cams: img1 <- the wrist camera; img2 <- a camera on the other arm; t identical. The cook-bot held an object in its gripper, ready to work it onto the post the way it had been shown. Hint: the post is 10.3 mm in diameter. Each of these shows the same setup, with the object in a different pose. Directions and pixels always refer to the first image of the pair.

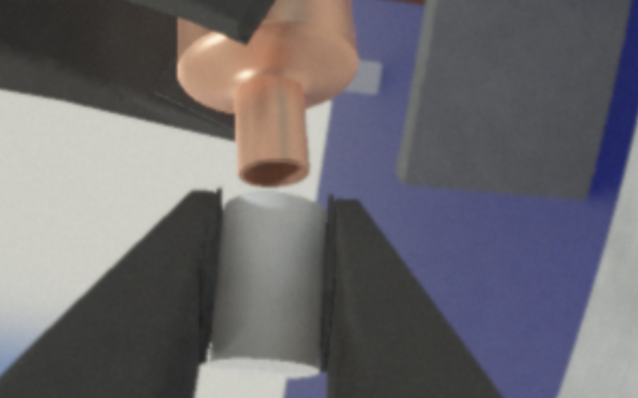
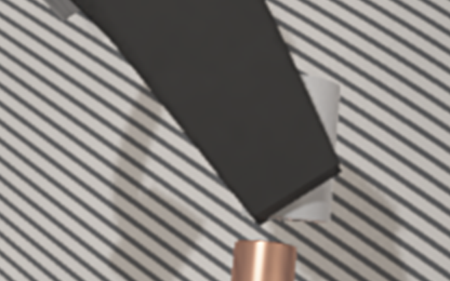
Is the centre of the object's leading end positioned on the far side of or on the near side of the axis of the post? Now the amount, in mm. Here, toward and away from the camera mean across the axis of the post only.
far side, 2.8 mm
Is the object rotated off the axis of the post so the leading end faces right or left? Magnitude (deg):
right, 7°
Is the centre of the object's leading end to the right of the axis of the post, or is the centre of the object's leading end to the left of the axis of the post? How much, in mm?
left, 0.2 mm
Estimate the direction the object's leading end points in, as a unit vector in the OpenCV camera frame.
[0.05, -0.88, 0.47]

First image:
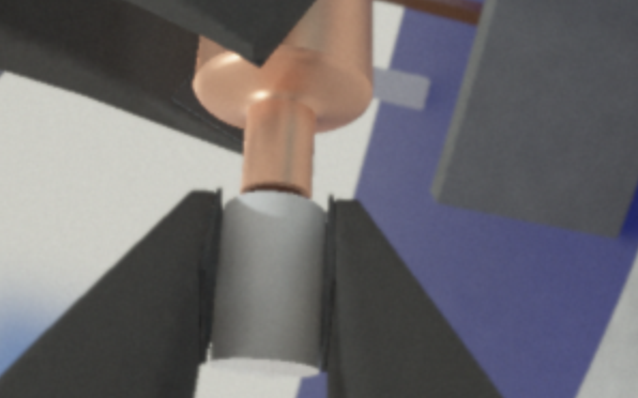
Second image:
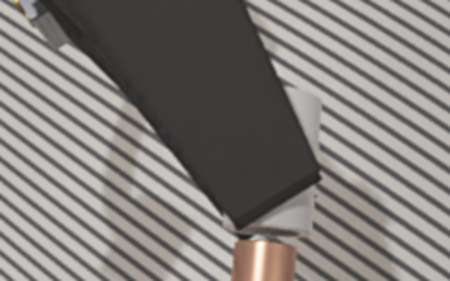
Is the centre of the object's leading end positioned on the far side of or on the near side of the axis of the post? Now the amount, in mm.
0.0 mm
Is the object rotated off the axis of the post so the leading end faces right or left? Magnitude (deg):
0°
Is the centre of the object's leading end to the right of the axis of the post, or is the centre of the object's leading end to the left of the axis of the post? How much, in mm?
0.0 mm
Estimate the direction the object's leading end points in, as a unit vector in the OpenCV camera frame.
[0.05, -0.88, 0.47]

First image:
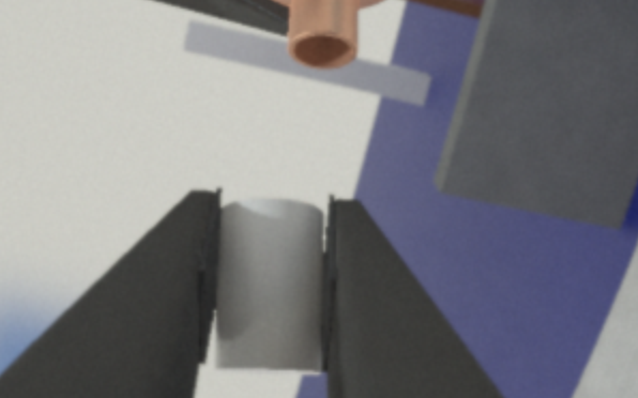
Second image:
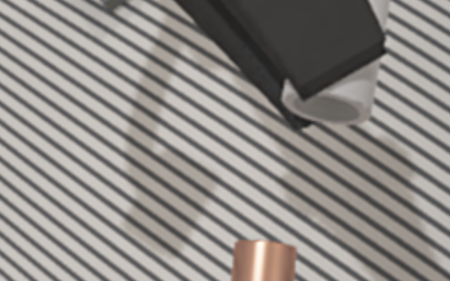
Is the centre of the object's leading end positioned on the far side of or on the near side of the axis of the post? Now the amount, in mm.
far side, 7.8 mm
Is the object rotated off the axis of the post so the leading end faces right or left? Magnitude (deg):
left, 2°
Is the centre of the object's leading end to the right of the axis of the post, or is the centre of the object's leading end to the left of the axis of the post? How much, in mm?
left, 5.8 mm
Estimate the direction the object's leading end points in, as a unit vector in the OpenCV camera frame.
[0.02, -0.93, 0.37]

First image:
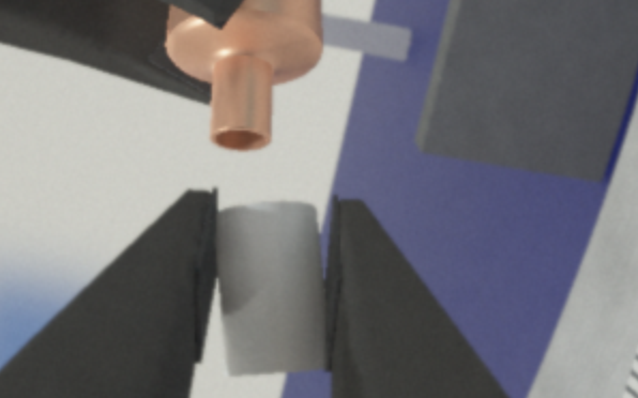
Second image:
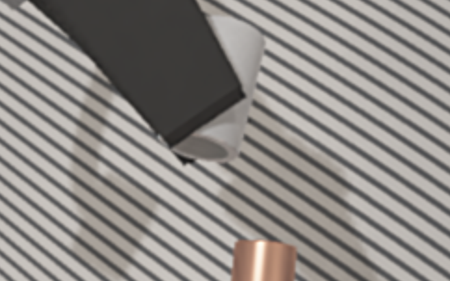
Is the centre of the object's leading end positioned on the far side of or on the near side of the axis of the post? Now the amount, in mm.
near side, 13.6 mm
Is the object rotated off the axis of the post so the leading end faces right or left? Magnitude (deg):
left, 6°
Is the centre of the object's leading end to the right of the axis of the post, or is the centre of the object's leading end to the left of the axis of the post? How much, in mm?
right, 4.1 mm
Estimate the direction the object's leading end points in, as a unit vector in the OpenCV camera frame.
[-0.09, -0.95, 0.30]
